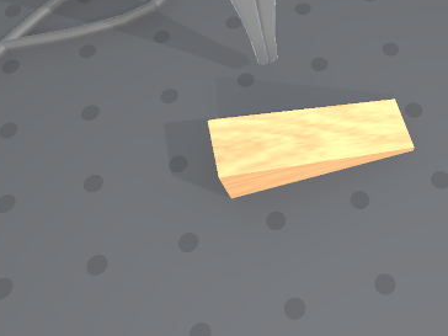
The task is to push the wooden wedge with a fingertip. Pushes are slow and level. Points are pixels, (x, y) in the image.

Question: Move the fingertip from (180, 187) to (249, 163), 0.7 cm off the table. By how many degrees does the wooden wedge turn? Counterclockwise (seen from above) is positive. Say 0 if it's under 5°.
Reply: 0
